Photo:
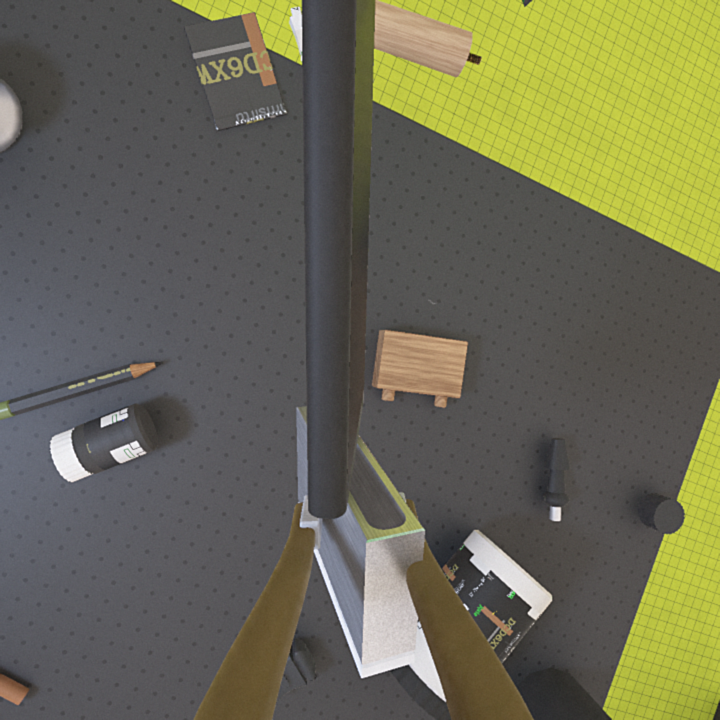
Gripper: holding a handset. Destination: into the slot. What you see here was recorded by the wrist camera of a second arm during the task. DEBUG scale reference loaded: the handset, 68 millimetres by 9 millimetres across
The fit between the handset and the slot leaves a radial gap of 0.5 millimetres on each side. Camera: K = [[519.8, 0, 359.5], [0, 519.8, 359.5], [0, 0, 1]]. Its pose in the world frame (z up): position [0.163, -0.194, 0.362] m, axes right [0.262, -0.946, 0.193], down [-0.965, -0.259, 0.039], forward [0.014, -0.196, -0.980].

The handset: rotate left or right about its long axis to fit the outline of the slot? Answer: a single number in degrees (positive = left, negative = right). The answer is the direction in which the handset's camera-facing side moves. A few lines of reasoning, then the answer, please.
Across its leading end, its midline runs from (325, 443) to (356, 445)
Matched to the slot, that would run from (325, 446) to (356, 442)
So it's rolled about 23° left
=> -23
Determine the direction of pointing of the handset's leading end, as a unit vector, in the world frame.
[-0.91, -0.29, -0.31]
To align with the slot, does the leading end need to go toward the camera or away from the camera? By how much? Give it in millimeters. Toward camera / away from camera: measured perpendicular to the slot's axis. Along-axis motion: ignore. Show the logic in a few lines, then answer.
Leading end at (341, 444), slot at (348, 455)
Gap along the axis ≈ 5.7 mm
Pushed straight in, it lands at (340, 461)
Its miss has a component of 6.1 px toward the camera
Scale that way ≈ 1.8 px/mm
Offset = 6.1 / 1.8 = 3.4 mm
=> Away, 3.4 mm
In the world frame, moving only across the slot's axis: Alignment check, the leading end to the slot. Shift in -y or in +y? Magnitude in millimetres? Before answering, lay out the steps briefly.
Move right ≈ 2.1 mm, along [0.25, -0.95, 0.17]
Move away from the camera ≈ 3.4 mm, along [0.34, -0.08, -0.94]
y: 2.1 × -0.95 + 3.4 × -0.08 = -2.3 mm
=> -y, 2.3 mm
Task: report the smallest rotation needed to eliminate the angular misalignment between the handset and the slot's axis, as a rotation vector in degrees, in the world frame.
[0, 0, 0]
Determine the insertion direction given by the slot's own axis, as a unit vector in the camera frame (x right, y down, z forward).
[-0.02, 0.94, 0.35]
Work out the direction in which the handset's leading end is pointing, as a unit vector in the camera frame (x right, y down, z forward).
[-0.02, 0.94, 0.35]
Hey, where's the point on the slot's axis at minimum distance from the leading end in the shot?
(348, 438)
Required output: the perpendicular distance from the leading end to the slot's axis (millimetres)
4.0 mm
